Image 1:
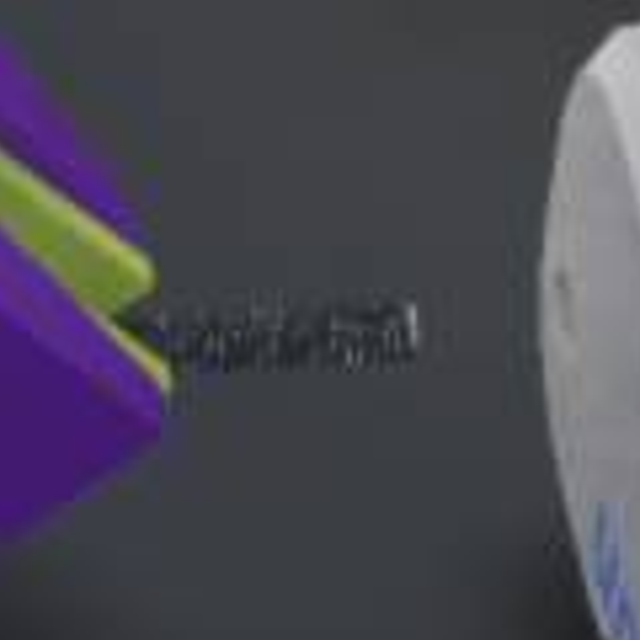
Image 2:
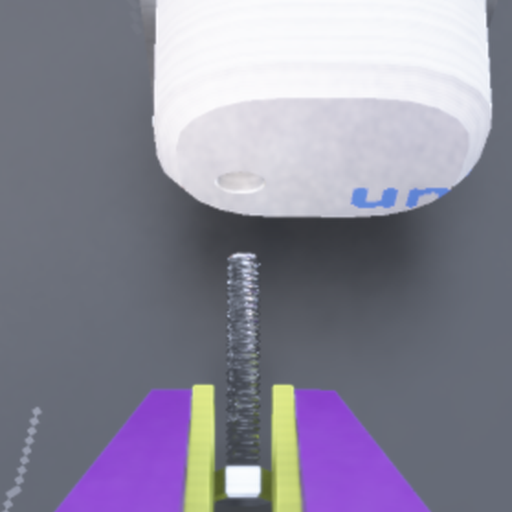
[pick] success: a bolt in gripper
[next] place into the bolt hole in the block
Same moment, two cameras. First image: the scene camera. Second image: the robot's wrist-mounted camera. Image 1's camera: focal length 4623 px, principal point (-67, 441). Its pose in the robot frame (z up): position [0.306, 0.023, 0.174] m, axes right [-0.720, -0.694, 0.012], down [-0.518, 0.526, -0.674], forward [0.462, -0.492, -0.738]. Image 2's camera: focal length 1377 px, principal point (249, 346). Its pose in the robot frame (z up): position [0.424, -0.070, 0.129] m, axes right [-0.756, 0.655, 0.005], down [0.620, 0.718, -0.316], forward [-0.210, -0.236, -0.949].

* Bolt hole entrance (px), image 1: (564, 317)
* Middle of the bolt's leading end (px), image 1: (412, 330)
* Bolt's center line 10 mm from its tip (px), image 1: (204, 343)
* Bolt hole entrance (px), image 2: (240, 182)
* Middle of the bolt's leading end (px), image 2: (243, 258)
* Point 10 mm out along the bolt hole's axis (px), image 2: (240, 285)
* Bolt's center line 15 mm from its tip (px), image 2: (243, 421)
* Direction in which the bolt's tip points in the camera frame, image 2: [0.00, -0.95, 0.31]
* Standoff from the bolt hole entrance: 7.4 mm
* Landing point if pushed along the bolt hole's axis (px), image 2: (243, 182)
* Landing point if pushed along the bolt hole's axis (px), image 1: (565, 321)

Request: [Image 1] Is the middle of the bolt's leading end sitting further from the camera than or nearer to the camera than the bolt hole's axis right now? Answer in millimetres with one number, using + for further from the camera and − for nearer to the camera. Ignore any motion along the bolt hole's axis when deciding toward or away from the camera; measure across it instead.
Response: -0.2

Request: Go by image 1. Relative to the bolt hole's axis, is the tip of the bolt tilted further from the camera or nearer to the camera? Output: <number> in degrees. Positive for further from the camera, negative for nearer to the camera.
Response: 0
